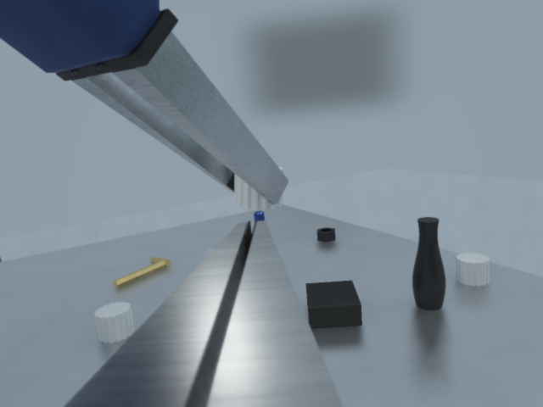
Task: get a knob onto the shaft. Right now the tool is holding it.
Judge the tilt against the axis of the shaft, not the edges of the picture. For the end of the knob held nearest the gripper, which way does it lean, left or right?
right

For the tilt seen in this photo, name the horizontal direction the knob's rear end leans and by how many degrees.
Right, 7°

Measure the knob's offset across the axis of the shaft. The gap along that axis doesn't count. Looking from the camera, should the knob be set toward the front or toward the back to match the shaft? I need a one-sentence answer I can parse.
It should be set toward the back.

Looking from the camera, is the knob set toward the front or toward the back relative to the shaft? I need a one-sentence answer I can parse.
It is set toward the front.
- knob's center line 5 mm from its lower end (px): (258, 197)
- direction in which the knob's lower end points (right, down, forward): [-0.03, 0.98, 0.19]
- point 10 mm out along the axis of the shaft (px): (257, 198)
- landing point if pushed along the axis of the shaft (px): (260, 224)
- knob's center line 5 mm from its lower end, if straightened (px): (257, 197)
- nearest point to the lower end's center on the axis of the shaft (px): (257, 194)
